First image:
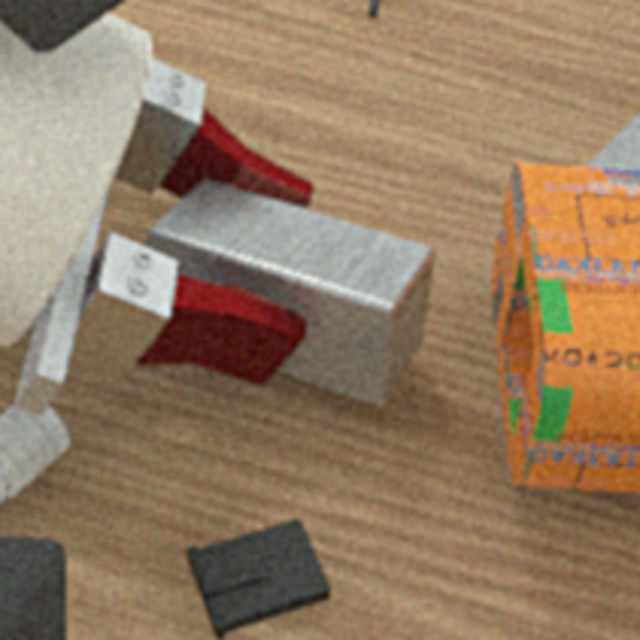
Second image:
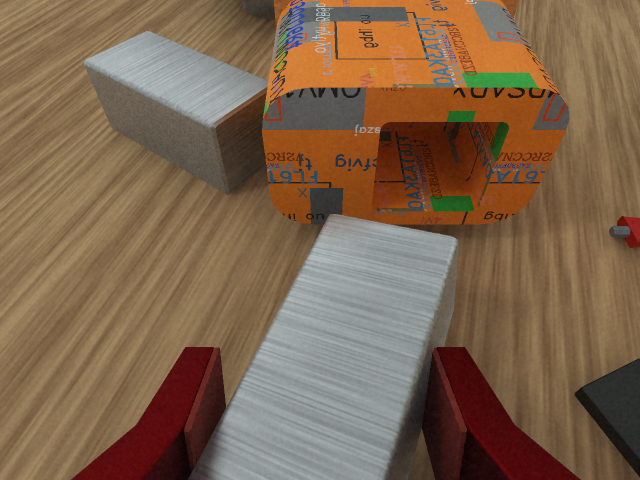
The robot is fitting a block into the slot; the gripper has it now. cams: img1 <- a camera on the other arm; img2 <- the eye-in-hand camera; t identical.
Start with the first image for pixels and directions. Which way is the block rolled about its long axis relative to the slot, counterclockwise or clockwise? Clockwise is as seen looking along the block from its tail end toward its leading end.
Counterclockwise
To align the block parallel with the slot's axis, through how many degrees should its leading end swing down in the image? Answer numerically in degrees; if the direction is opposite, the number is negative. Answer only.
-14
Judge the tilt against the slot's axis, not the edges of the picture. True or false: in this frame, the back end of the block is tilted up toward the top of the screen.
True
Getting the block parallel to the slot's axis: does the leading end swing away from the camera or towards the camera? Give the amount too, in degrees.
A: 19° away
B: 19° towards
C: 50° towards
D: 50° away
A
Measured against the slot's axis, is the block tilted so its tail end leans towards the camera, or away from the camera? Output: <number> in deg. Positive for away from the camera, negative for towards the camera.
19
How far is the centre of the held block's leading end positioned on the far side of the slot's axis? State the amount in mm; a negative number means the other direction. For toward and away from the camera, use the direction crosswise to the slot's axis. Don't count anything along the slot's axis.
14.2
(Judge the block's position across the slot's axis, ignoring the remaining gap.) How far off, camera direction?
14.2 mm too far from the camera.
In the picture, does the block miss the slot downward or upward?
It misses upward in the picture.
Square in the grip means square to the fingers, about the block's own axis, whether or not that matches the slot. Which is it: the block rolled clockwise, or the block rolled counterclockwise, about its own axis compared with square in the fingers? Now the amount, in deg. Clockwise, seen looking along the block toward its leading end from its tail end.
11° counterclockwise
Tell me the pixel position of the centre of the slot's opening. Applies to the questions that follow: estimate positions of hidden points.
(516, 345)
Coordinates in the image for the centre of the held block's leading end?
(410, 327)
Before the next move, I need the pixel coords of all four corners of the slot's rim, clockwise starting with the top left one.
(521, 250), (535, 350), (512, 441), (501, 341)
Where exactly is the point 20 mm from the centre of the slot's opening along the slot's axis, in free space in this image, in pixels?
(429, 340)
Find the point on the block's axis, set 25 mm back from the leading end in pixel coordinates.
(315, 296)
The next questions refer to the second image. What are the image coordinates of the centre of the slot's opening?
(434, 171)
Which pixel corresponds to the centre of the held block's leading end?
(394, 262)
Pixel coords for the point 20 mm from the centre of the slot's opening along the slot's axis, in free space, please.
(448, 228)
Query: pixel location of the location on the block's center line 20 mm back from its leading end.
(366, 333)
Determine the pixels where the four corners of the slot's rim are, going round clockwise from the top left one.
(381, 121), (511, 121), (477, 211), (370, 211)
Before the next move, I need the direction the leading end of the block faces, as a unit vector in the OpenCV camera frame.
[0.39, -0.73, 0.56]
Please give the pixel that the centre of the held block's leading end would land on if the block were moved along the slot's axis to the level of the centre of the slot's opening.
(385, 194)
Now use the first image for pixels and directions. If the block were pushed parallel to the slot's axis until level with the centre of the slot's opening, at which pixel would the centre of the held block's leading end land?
(506, 332)
